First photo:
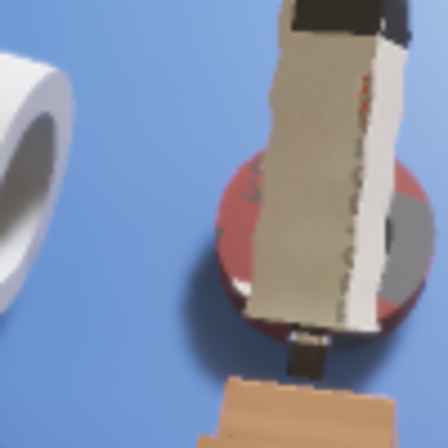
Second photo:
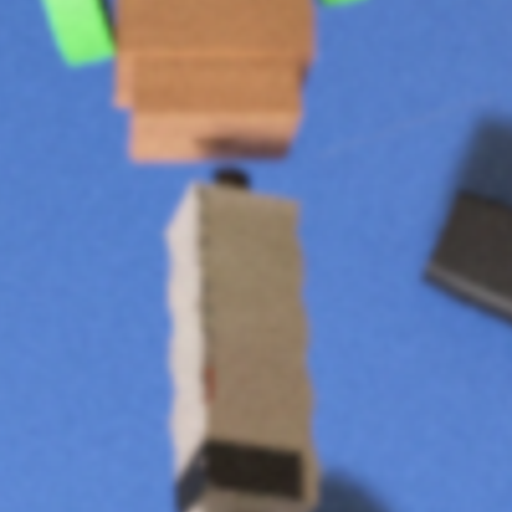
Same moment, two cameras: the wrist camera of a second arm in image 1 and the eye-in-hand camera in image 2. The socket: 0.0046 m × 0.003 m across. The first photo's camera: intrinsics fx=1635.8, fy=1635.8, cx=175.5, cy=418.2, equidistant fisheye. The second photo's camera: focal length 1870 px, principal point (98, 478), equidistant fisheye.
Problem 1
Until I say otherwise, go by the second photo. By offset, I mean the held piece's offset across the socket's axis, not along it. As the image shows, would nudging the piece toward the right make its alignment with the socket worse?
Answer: Yes
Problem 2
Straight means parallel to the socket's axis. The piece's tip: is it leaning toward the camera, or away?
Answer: away
